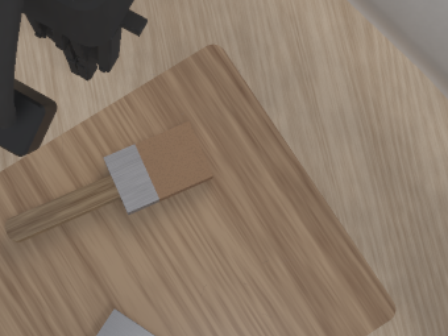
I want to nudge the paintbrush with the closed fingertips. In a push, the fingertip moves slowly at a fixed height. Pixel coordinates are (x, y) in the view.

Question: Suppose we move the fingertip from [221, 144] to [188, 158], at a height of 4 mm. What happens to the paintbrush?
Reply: It slides along with almost no turn.
